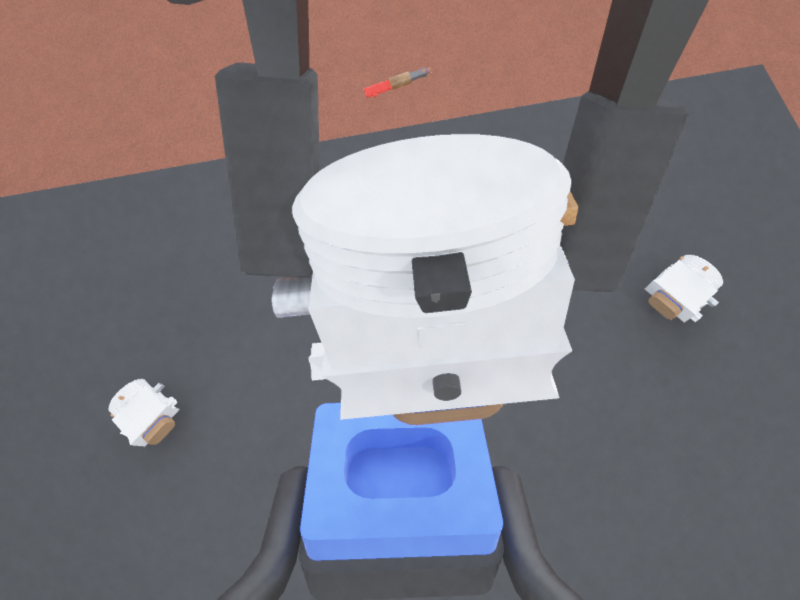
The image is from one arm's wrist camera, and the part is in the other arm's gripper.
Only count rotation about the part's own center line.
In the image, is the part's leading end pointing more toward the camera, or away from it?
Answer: Away
